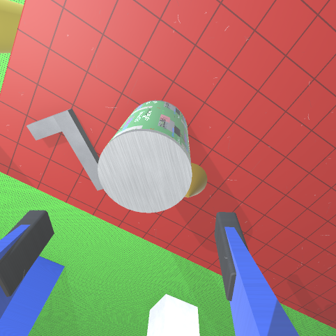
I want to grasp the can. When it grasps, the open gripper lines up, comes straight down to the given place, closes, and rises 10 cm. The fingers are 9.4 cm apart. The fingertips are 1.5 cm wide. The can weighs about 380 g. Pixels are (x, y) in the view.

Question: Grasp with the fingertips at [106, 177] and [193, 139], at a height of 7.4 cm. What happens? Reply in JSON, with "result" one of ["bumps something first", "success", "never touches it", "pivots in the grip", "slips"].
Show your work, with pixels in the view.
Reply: Way in: clear.
The fingers overlap it by 3.6 cm from their tips.
Width at the pads: 7.4 cm
Once gripped, the pads press on it head-on.
Weight: about 380 g
Center of mass: [152, 148], 0.3 cm horizontally from the middle of where it's gripped
The pads can hold that.
Answer: {"result": "success"}
